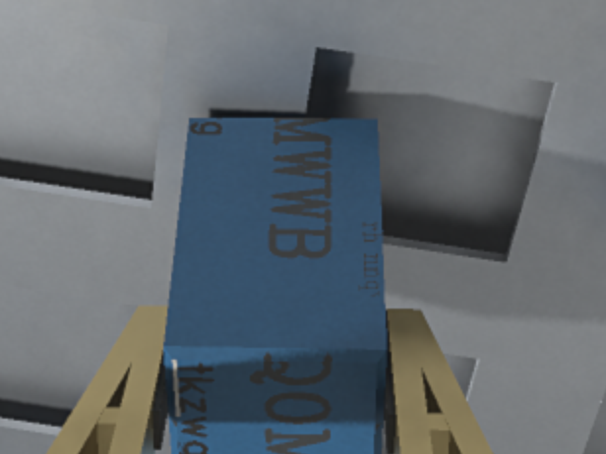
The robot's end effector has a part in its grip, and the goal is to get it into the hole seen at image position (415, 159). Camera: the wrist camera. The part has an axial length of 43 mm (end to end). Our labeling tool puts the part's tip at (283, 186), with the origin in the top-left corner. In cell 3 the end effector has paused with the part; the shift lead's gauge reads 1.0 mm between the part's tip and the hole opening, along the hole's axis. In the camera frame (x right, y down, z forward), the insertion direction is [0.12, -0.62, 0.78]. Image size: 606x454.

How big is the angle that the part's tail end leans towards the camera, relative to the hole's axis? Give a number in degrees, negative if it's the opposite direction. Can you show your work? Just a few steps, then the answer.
If it were straight, the part would be seen about 39° from end-on
It's seen about 39° from end-on
Its tail end leans 39 - 39 = 0°
Final answer: 0

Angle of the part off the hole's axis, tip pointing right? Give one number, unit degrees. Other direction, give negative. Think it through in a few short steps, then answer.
Tip at (283, 186)
30 mm back along its center line: (278, 349)
If it were straight, that would be at (260, 346)
The difference has a component of 17.5 px right
At about 8.62 px/mm, that's 17.5 / 8.62 = 2.0 mm
Its tail end leans asin(2.0 / 30) = 4° that way, so its tip points left
Final answer: -4

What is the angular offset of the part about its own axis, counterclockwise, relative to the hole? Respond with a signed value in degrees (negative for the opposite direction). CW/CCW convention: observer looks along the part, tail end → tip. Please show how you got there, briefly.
Across its tip, its midline runs from (201, 185) to (367, 187)
Matched to the hole, that would run from (201, 177) to (366, 195)
So it's rolled about 7° counterclockwise
Final answer: +7

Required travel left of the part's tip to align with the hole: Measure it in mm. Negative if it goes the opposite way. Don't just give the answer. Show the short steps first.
Tip at (283, 186), hole at (415, 159)
Gap along the axis ≈ 1.0 mm
Pushed straight in, it lands at (284, 181)
Its miss has a component of 128.4 px left
Scale that way ≈ 7.75 px/mm
Offset = 128.4 / 7.75 = 16.6 mm
Final answer: -16.6

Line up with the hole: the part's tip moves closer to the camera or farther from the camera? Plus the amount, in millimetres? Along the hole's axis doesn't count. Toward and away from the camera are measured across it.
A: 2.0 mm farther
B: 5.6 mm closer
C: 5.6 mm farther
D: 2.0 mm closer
B

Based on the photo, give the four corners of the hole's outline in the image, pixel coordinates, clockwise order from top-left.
(316, 47), (557, 83), (506, 262), (286, 229)

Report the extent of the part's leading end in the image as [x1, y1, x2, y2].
[197, 119, 369, 249]

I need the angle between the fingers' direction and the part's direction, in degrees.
17

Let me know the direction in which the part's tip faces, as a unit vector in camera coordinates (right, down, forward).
[0.05, -0.62, 0.78]

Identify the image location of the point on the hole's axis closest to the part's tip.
(415, 164)
